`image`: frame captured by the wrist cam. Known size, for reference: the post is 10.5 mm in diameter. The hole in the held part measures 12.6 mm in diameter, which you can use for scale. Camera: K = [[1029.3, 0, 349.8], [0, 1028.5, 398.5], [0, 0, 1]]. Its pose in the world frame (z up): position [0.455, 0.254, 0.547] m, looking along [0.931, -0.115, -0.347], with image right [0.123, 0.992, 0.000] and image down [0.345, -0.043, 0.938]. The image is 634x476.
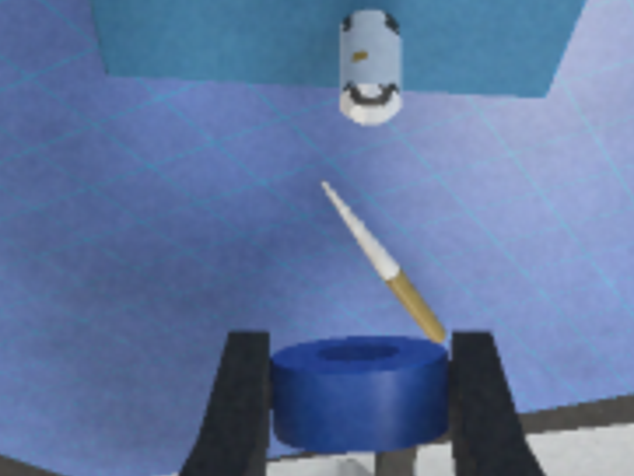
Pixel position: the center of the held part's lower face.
[358, 352]
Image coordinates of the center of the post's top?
[370, 113]
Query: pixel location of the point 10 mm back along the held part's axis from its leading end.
[361, 417]
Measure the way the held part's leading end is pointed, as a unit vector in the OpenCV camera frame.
[-0.05, -0.97, -0.24]
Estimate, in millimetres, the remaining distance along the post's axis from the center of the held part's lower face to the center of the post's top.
44.8 mm
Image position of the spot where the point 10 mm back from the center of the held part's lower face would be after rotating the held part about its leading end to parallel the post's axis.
[358, 416]
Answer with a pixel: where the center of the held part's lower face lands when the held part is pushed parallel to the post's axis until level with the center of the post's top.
[357, 98]
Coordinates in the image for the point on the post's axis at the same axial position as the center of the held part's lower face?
[372, 362]
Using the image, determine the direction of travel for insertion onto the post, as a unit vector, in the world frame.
[0.00, 0.00, -1.00]
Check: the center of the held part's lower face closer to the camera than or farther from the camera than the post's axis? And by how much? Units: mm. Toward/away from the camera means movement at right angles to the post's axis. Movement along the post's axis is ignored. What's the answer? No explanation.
4.0 mm closer
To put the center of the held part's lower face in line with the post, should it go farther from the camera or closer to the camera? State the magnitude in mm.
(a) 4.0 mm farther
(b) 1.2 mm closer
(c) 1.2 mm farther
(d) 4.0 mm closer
a
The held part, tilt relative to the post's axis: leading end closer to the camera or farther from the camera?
closer
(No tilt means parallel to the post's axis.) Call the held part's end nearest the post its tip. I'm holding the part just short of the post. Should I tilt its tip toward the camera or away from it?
Away from the camera.
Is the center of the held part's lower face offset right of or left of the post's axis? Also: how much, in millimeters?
2.1 mm left
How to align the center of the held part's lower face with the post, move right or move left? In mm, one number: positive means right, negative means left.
2.1
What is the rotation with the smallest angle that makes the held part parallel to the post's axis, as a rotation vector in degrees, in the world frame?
[-1, -35, 0]
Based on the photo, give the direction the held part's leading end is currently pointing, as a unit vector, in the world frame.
[-0.57, 0.02, -0.82]
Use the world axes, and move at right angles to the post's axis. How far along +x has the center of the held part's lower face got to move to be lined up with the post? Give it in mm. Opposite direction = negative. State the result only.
4.2
